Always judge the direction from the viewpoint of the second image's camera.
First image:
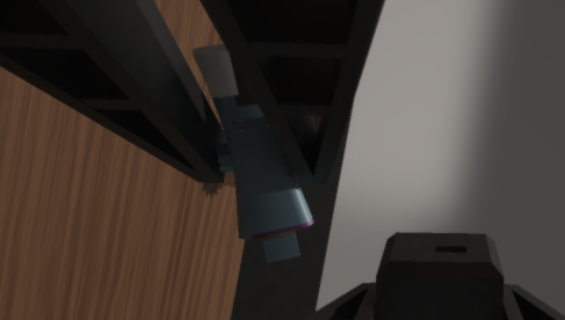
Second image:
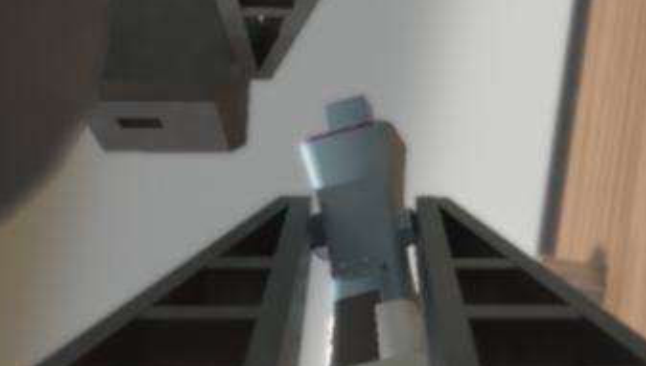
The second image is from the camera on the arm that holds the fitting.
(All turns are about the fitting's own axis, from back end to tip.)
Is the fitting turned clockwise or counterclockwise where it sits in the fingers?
Counterclockwise
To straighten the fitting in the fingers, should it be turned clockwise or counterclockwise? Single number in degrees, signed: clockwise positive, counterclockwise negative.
18
